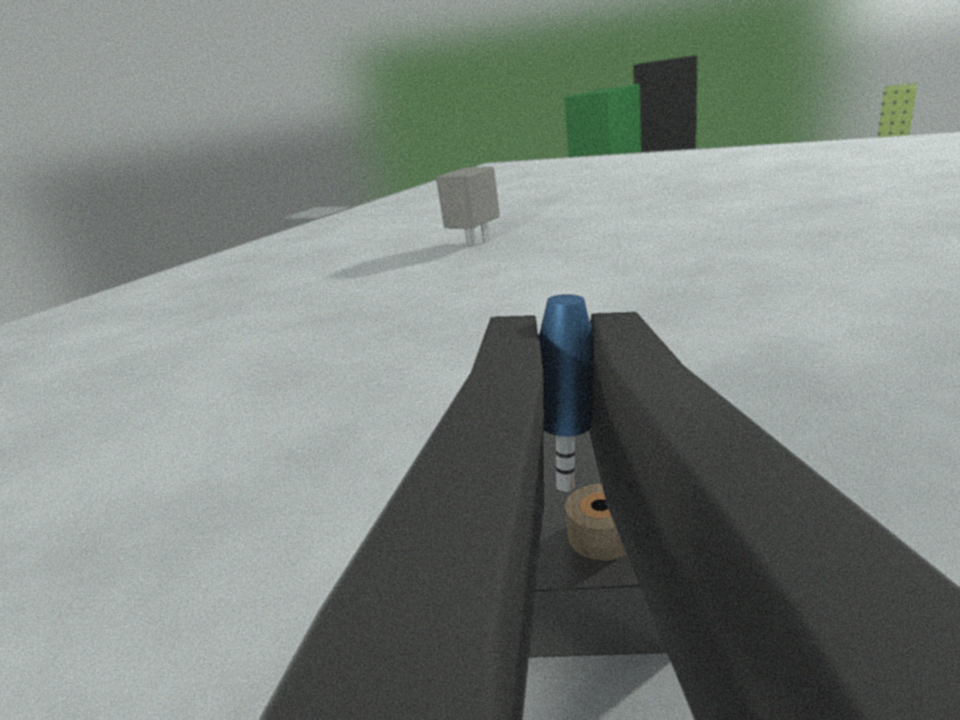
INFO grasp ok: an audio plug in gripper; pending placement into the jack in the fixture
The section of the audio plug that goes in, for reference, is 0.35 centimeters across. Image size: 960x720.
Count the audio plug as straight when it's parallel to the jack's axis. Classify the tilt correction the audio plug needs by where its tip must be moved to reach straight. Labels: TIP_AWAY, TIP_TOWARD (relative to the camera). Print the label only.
TIP_AWAY
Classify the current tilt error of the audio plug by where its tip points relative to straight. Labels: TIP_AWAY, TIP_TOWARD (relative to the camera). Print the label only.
TIP_TOWARD
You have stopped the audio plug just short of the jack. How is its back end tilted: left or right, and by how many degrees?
Right, 5°
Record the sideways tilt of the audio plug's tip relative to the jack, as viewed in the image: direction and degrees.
Left, 5°
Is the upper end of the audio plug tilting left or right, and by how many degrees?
Right, 5 degrees
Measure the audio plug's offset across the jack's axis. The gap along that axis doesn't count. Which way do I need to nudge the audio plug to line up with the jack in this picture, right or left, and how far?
Right, 6.4 mm
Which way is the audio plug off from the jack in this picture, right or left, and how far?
Left, 6.4 mm
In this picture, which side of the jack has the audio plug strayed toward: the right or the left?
It has strayed toward the left.
